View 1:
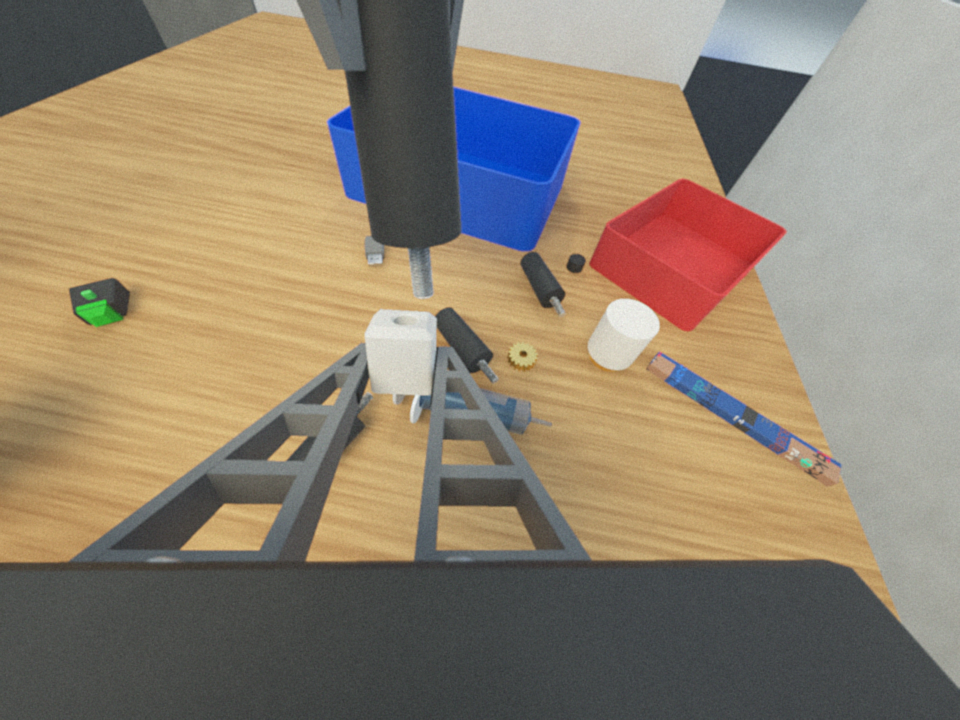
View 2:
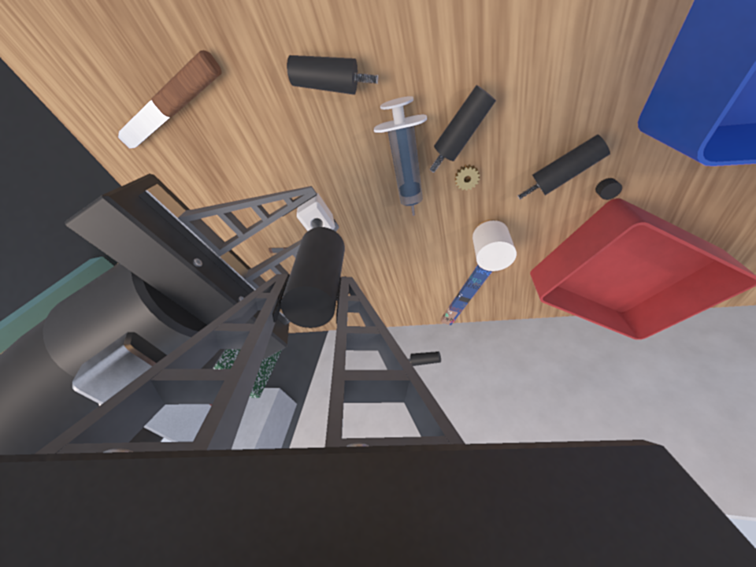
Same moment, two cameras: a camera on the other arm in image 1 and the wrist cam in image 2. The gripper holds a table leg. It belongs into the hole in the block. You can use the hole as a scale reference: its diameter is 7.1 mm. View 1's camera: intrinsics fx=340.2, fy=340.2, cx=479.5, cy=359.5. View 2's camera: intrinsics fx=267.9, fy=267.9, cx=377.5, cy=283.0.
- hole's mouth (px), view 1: [405, 319]
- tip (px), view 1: [423, 294]
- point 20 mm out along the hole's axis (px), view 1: [402, 250]
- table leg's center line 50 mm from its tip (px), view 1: [399, 65]
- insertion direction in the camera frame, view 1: [-0.08, 0.84, 0.54]
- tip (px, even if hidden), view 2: [326, 233]
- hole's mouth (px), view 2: [317, 224]
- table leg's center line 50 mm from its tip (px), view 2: [315, 280]
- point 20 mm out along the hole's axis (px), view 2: [318, 238]
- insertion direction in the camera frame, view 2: [-0.21, -0.55, 0.81]
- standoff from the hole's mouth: 7 mm
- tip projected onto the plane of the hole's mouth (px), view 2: [325, 228]
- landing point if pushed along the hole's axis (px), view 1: [423, 316]
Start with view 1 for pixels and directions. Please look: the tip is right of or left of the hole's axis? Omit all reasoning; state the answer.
right
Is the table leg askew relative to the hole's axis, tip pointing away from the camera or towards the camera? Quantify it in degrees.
away, 7°
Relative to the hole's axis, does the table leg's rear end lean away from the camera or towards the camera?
towards
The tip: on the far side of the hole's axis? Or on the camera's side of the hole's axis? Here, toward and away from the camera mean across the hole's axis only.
far side
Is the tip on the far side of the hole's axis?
yes
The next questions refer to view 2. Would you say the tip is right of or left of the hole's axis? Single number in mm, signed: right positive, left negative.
5
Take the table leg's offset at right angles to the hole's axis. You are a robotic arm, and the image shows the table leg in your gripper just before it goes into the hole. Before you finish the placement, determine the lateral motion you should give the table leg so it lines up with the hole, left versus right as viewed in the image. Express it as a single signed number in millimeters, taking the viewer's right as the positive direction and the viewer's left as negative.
-5 mm
